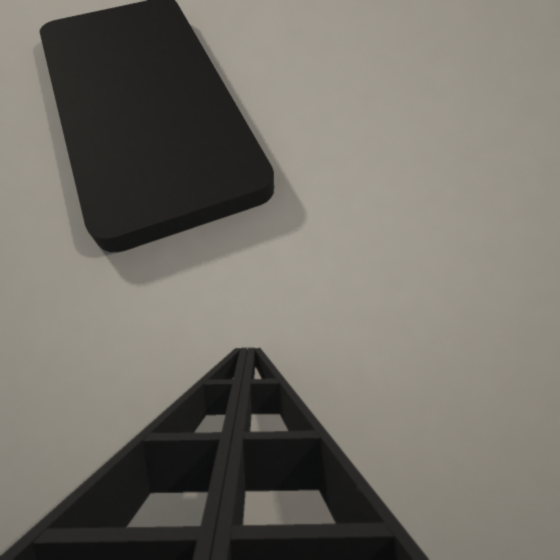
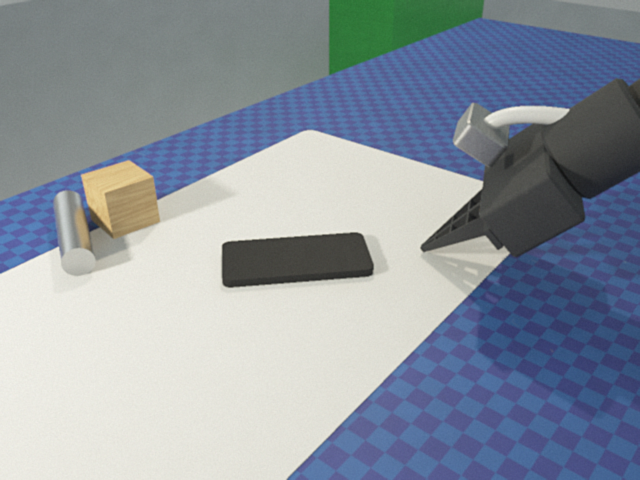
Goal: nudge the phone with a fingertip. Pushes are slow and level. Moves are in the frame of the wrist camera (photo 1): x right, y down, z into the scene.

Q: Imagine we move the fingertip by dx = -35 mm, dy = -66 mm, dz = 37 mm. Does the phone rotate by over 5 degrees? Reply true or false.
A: false

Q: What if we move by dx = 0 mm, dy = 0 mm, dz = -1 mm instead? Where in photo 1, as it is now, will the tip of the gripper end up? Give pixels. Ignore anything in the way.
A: (247, 357)
